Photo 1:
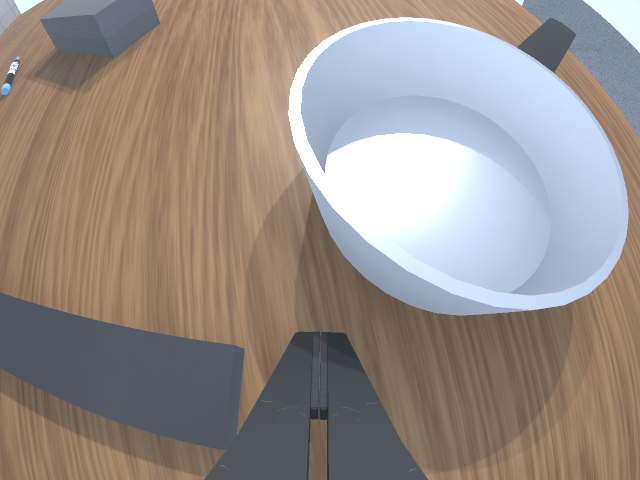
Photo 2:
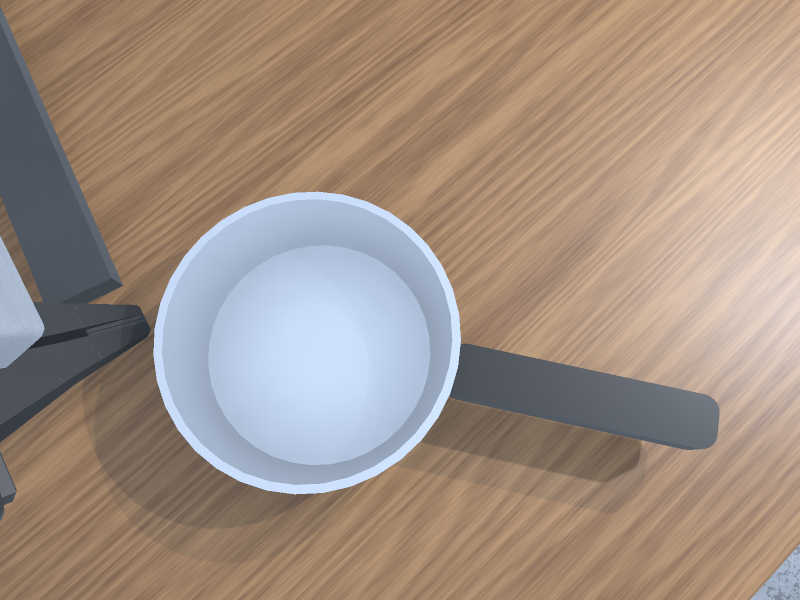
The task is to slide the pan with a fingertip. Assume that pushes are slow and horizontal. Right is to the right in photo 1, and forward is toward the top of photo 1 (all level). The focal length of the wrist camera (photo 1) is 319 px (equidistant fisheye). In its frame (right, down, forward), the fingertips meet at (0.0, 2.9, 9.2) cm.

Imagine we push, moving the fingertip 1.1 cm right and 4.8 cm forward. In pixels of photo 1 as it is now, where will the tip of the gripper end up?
(350, 197)

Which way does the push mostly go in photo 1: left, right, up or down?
up

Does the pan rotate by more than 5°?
Yes
